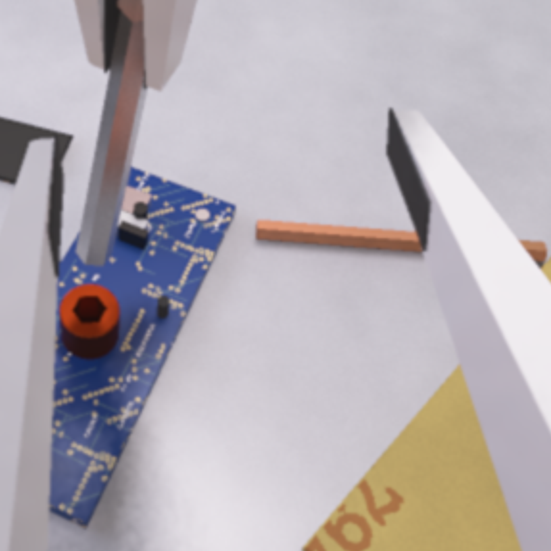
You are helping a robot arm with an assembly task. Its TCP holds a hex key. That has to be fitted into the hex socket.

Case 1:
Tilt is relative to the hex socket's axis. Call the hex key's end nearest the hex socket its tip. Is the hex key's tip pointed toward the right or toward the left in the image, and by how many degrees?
Toward the left, 8°
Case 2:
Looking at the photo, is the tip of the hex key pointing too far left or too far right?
It's pointing too far left.
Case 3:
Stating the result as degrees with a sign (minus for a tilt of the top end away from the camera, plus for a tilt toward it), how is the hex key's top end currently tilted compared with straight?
-7°
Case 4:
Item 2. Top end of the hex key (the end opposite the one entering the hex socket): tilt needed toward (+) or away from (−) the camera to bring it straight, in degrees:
7°
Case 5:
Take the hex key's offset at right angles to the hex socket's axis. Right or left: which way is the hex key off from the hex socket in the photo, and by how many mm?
Right, 1.1 mm
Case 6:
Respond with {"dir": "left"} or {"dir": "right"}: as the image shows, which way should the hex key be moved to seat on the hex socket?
{"dir": "left"}
